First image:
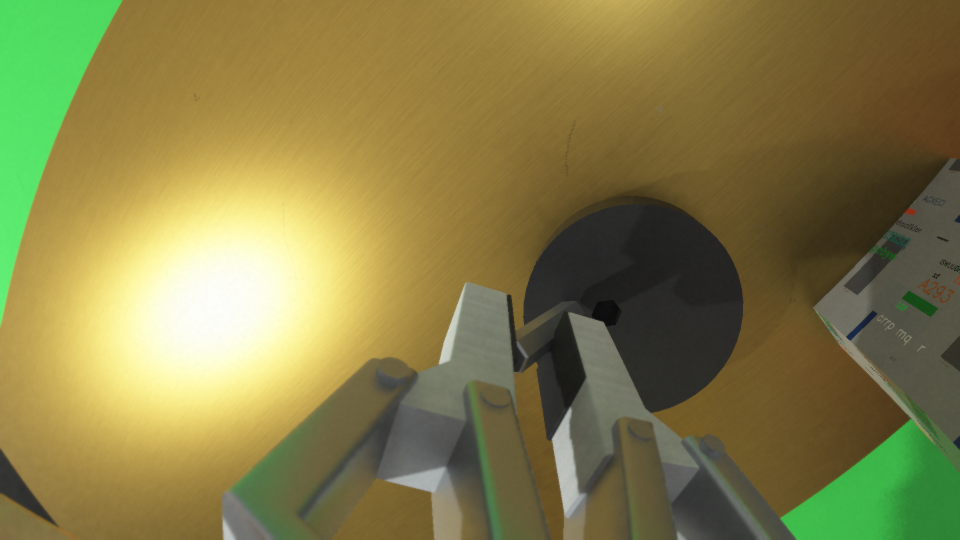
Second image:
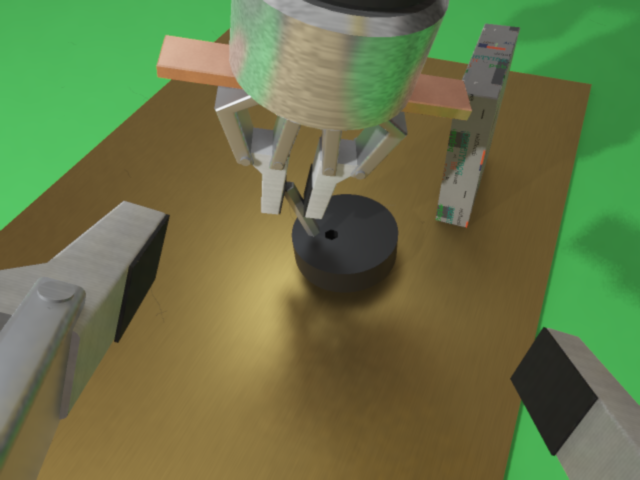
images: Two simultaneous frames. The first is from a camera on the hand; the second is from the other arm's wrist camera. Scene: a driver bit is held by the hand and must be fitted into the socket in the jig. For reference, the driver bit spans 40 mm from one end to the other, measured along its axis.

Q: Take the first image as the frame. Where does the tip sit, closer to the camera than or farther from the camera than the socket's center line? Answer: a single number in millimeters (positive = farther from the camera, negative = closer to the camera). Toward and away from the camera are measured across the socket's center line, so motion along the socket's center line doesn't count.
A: -2
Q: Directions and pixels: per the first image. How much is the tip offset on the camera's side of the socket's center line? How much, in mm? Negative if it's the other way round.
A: 2
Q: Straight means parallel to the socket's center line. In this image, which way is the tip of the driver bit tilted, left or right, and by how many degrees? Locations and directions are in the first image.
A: Right, 16 degrees
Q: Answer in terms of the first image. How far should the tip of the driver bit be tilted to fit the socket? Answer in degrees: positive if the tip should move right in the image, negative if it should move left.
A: -16°
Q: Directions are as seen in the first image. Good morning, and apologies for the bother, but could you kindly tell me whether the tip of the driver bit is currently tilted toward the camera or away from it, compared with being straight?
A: Away
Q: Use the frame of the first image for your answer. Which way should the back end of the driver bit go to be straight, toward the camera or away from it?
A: Away from the camera, by 6°.
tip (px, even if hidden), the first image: (571,313)
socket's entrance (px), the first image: (606,313)
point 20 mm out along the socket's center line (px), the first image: (608,341)
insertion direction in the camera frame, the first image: [0.20, -0.26, 0.94]
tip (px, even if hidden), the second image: (314,231)
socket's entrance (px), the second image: (331,234)
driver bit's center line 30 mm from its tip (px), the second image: (294,198)
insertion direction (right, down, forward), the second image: [0.08, 0.65, 0.76]
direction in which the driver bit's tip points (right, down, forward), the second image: [0.37, 0.59, 0.72]
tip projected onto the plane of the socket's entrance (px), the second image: (315,238)
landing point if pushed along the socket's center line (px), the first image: (572,306)
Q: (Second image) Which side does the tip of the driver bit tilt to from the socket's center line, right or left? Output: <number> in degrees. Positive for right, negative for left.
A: 17
